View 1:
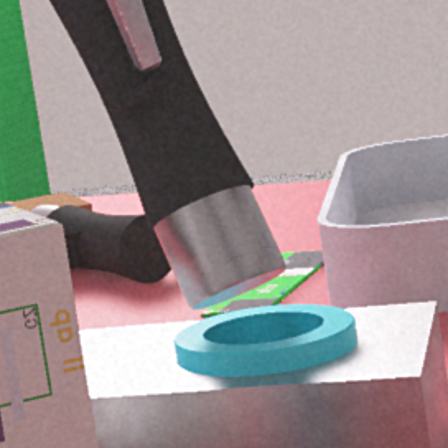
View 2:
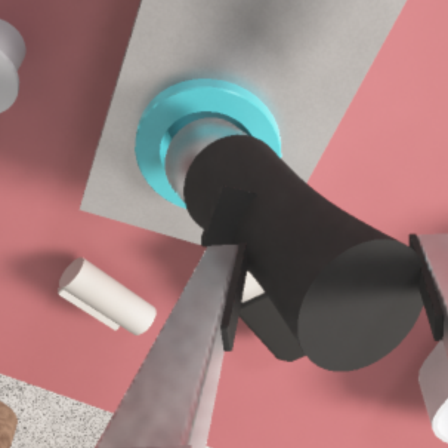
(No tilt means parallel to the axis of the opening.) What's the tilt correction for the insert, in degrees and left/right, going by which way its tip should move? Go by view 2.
19.9° right

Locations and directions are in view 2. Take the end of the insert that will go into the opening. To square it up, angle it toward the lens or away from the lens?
Toward the lens

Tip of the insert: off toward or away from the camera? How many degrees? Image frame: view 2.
Away, 14.2°

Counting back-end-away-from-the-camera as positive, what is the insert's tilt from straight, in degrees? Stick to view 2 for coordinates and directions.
-14.2 degrees

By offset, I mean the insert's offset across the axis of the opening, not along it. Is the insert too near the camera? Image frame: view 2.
Yes

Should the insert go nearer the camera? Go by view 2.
No

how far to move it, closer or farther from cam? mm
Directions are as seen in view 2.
farther, 4 mm
